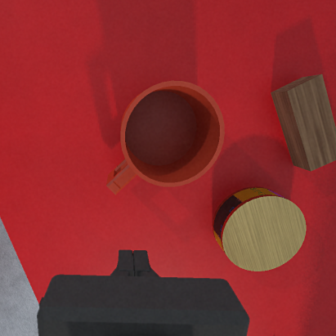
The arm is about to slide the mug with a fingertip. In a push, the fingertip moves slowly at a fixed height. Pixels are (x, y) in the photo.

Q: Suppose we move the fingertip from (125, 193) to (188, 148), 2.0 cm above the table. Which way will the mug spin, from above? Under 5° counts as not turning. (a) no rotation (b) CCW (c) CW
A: b
